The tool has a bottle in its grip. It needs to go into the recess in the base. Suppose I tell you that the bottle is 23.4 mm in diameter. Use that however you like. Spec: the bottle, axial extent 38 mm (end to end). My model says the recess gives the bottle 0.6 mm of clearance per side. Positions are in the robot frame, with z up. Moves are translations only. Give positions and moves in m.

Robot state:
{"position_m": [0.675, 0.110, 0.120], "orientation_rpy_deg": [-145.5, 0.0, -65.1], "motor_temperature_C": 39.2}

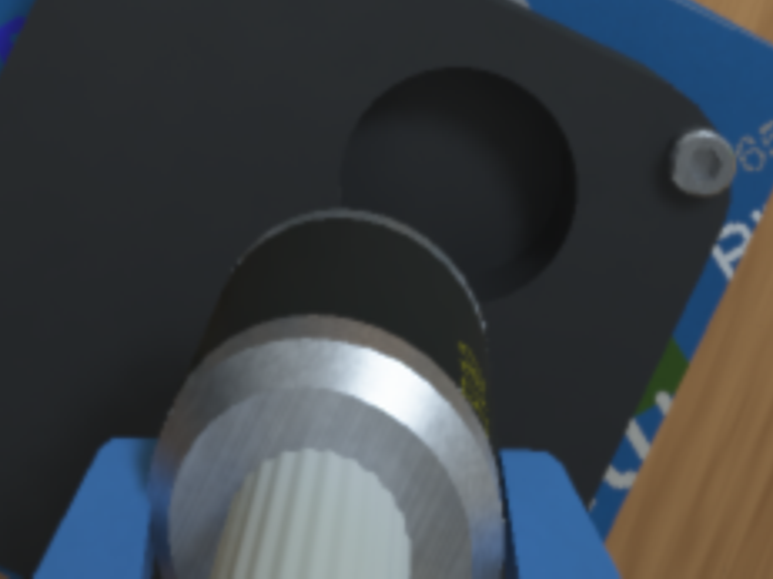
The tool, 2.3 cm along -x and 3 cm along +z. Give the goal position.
[0.652, 0.110, 0.150]

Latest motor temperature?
39.2 C
